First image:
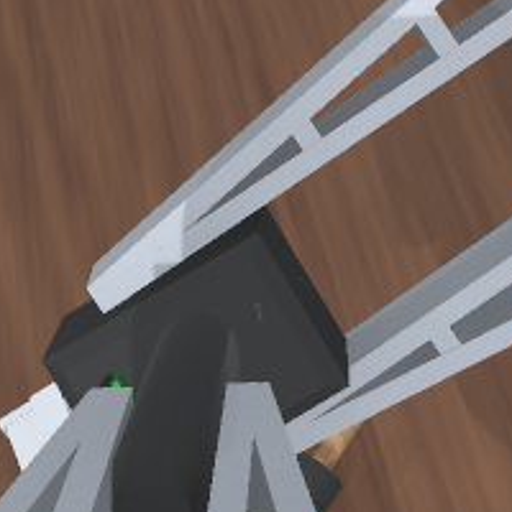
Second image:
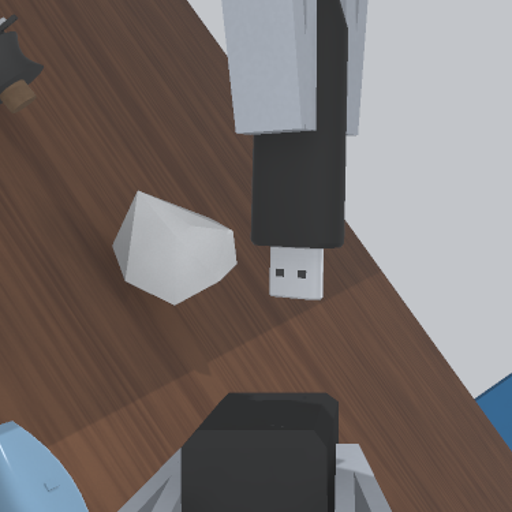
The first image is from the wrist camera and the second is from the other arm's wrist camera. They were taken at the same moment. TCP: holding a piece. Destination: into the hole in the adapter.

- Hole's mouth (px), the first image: [129, 412]
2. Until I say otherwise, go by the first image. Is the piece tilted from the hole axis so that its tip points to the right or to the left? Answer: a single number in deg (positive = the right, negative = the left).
1
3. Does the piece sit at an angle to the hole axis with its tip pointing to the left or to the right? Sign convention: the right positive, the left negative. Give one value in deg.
1
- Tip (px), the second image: [295, 297]
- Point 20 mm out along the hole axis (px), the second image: [276, 264]
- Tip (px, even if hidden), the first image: [205, 365]
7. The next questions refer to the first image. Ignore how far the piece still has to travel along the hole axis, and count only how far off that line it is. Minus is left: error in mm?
6.0 mm
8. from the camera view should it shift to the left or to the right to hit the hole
to the left
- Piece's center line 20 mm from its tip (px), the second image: [298, 151]
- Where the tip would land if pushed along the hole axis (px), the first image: [215, 313]
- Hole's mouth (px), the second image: [277, 397]
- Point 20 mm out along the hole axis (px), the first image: [105, 492]
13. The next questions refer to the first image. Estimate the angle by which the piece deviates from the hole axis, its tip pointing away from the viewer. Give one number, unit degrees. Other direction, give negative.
1
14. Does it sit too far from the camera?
No.
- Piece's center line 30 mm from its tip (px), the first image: [173, 487]
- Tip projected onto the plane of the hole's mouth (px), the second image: [297, 418]
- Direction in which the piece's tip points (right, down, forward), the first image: [0.01, 0.02, 1.00]
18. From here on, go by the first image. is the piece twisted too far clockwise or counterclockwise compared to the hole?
clockwise
